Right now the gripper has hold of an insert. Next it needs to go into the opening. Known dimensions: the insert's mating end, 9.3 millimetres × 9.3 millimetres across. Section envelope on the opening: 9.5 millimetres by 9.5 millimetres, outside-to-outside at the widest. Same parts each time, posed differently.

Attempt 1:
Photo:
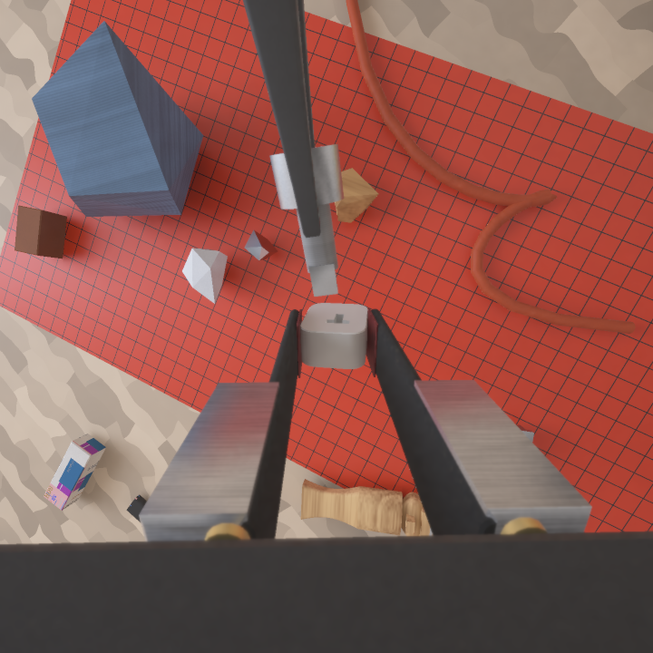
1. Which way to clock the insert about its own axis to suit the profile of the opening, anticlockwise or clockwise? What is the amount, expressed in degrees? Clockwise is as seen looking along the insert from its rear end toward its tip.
7° clockwise
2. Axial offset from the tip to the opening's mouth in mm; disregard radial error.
13.2 mm

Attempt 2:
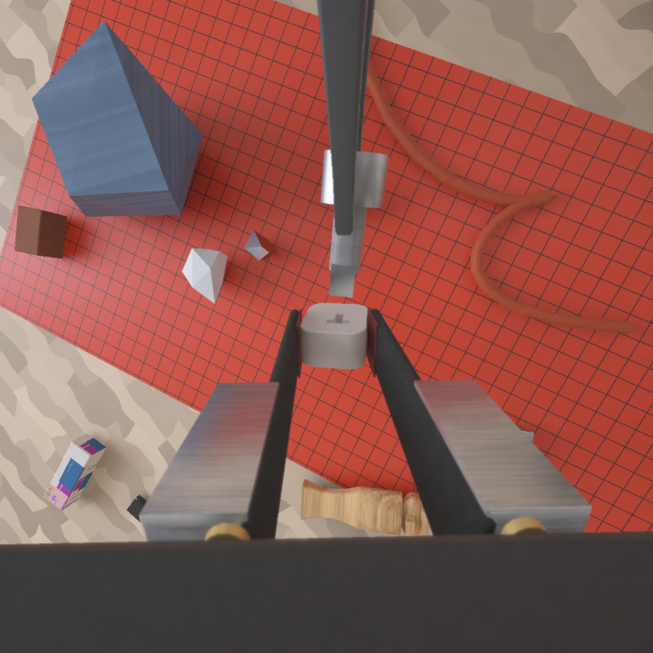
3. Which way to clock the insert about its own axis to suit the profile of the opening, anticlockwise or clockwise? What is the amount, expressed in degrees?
0°
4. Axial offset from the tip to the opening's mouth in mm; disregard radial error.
11.8 mm

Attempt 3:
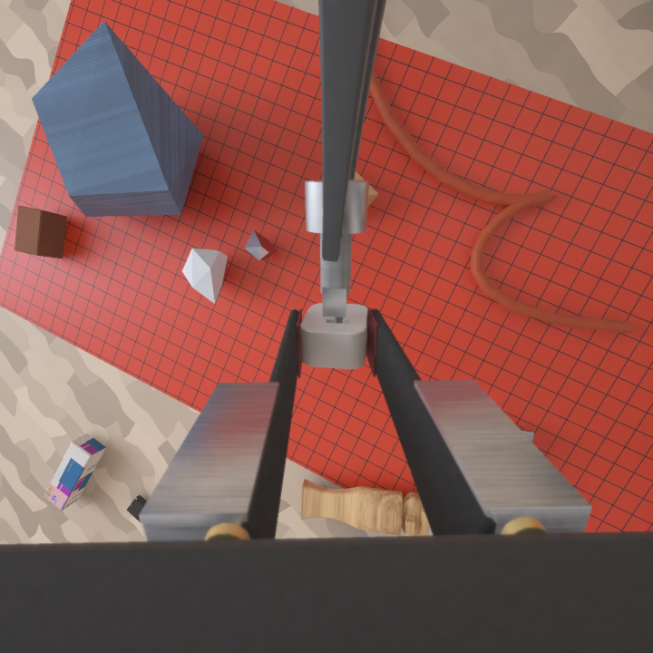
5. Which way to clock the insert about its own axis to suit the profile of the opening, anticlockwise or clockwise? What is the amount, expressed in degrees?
3° clockwise
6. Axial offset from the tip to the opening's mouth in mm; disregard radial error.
3.2 mm

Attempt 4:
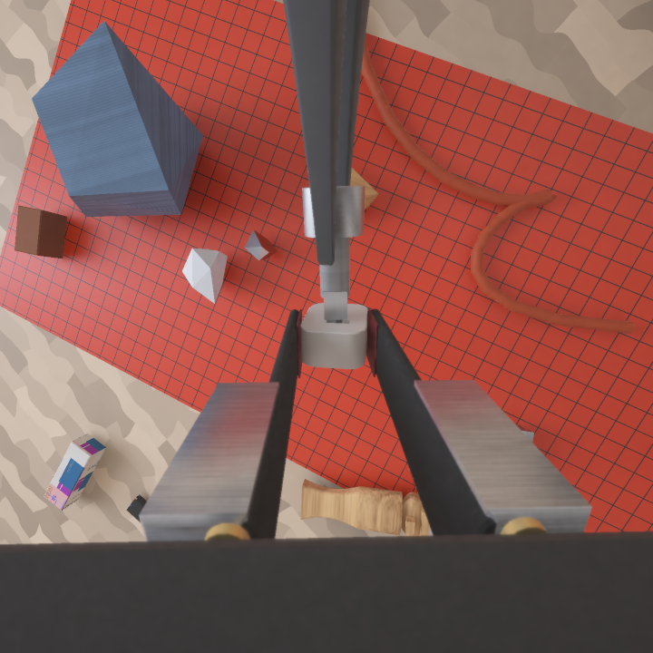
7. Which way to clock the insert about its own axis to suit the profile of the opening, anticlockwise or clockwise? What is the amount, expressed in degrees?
9° clockwise
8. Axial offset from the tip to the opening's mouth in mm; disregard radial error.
1.3 mm

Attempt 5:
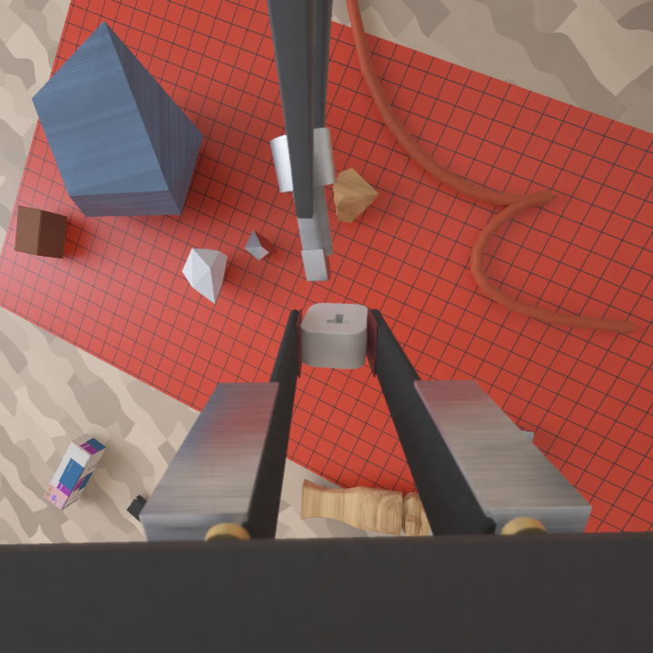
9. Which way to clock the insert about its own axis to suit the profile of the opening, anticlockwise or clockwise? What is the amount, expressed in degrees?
18° anticlockwise
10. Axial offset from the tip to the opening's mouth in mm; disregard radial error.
17.8 mm

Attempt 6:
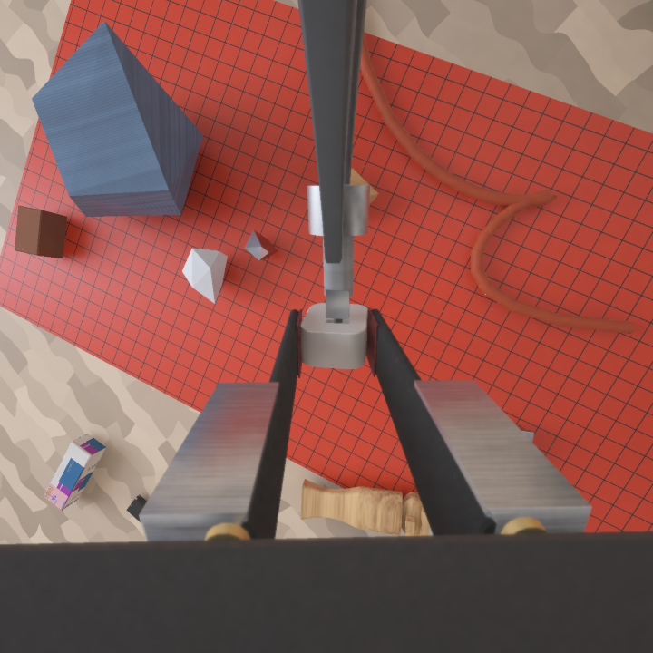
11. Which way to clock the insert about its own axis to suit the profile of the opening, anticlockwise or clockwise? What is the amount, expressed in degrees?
0°
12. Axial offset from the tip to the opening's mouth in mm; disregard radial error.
1.8 mm

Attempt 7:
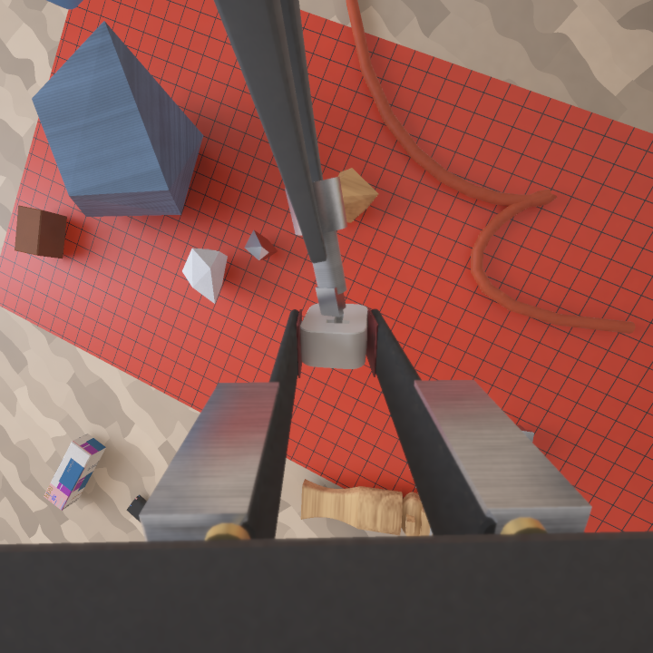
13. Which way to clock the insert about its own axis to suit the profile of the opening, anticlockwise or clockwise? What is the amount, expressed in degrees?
27° anticlockwise
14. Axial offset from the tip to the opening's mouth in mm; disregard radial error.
3.6 mm
